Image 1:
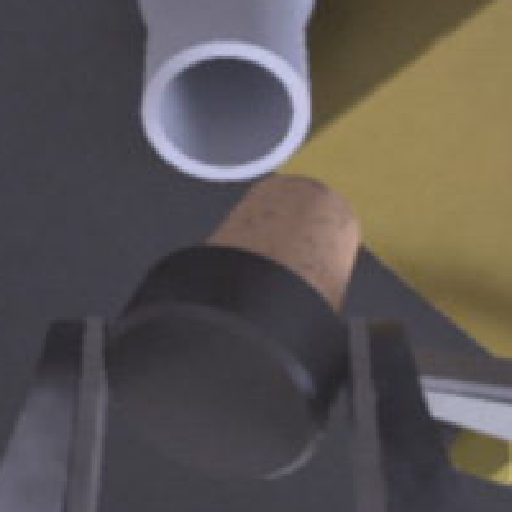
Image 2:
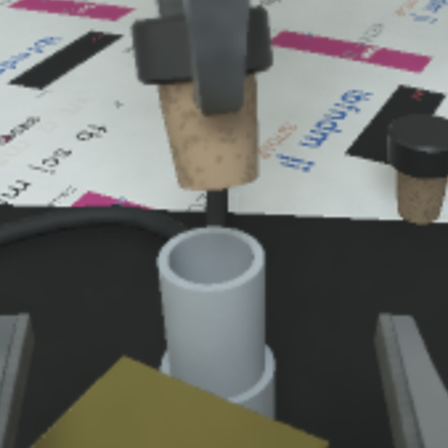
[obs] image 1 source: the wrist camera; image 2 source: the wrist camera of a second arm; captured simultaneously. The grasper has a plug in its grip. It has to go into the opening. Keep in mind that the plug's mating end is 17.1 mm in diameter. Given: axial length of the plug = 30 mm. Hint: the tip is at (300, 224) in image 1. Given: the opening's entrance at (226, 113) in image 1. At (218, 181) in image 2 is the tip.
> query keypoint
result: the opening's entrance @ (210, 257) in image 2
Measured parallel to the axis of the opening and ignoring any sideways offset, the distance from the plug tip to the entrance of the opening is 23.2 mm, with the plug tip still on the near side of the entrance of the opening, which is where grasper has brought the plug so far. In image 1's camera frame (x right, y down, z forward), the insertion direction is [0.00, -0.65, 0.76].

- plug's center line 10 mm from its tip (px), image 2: (212, 126)
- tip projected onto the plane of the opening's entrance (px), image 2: (223, 282)
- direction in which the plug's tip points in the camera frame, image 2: [0.12, 0.95, 0.30]
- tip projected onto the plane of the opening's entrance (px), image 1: (293, 109)
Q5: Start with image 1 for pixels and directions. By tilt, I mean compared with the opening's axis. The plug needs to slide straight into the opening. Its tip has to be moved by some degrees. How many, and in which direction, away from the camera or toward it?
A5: 2 degrees, toward the camera.
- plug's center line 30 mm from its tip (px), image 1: (207, 399)
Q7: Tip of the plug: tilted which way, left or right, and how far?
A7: 20° to the right
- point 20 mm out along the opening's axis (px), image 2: (205, 172)
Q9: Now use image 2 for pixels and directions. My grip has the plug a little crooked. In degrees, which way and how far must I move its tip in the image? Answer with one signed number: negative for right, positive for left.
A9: 3°
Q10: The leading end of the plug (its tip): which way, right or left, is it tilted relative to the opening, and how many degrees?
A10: Right, 3°
